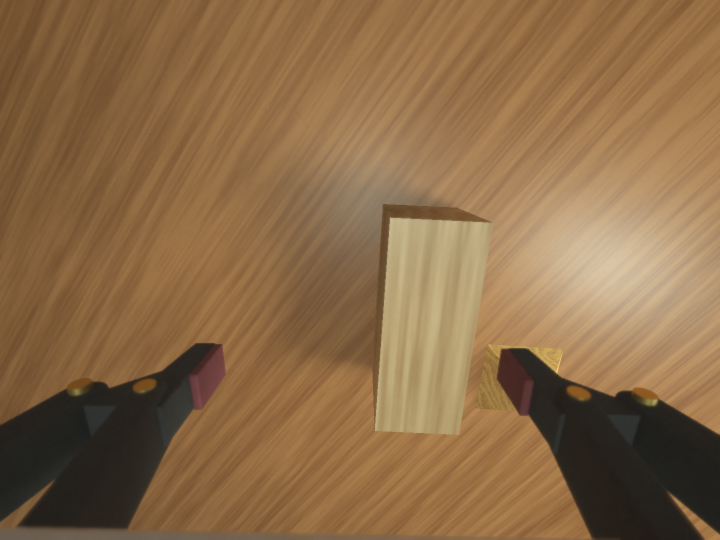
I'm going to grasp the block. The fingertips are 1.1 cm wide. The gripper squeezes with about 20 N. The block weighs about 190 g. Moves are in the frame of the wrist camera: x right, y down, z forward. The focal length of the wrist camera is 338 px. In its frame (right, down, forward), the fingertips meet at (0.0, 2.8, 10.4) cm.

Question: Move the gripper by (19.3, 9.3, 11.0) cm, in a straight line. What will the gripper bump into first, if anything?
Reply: Nothing
